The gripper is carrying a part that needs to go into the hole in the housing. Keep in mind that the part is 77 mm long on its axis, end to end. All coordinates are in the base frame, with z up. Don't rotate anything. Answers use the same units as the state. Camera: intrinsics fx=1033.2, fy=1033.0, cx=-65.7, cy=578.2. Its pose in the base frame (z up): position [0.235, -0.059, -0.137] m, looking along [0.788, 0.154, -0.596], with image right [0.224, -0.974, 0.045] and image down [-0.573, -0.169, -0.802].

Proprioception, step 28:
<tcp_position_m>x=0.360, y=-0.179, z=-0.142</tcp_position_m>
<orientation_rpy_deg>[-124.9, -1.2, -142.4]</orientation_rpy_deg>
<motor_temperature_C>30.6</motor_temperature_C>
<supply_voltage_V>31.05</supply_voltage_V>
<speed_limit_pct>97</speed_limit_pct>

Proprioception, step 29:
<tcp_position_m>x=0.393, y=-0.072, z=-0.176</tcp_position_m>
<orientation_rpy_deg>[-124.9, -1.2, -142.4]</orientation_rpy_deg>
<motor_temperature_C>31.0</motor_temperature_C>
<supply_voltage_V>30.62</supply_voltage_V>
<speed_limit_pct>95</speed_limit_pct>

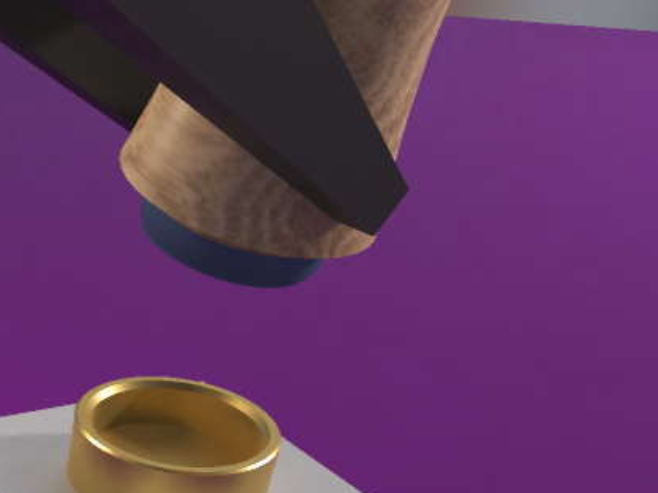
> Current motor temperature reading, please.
31.0 C
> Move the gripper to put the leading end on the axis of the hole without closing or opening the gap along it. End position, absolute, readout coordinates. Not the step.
x=0.392, y=-0.070, z=-0.176
